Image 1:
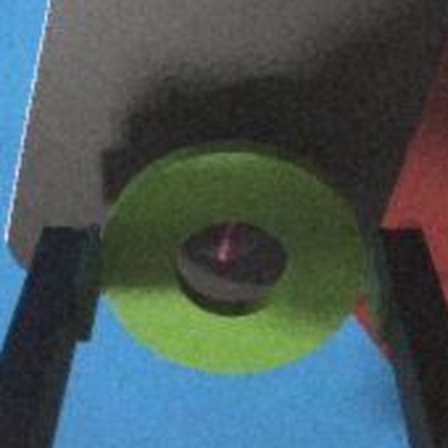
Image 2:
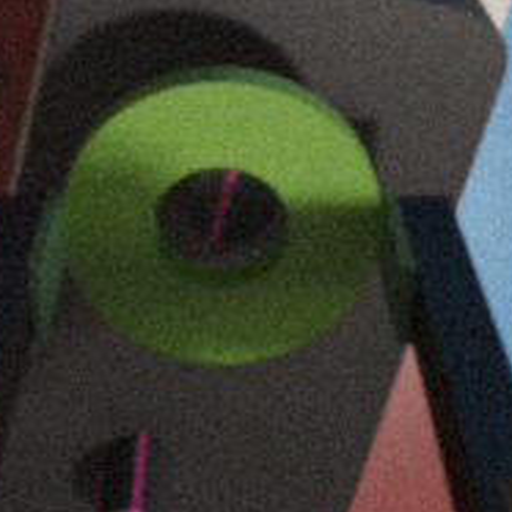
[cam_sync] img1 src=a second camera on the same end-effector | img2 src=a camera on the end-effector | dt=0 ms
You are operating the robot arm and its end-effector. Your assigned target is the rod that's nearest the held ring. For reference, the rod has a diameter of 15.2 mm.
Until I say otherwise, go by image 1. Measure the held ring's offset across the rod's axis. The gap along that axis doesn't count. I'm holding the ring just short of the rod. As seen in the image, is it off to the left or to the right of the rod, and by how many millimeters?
To the right, 1.6 mm
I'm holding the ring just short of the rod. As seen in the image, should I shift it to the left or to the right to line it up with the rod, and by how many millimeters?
To the left, 1.6 mm
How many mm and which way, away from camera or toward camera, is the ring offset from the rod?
2.8 mm away from the camera.
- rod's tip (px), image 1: [224, 226]
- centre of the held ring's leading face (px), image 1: [232, 255]
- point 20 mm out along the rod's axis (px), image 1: [223, 283]
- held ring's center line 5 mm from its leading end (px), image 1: [232, 269]
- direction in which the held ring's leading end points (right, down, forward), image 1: [0.02, -0.28, 0.96]
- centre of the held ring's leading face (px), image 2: [220, 208]
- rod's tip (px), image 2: [230, 203]
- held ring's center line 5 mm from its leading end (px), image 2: [220, 226]
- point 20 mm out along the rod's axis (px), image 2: [231, 278]
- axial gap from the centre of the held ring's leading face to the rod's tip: 6.0 mm
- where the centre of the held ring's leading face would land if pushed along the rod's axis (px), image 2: [220, 188]
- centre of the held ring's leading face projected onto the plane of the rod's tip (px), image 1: [232, 239]
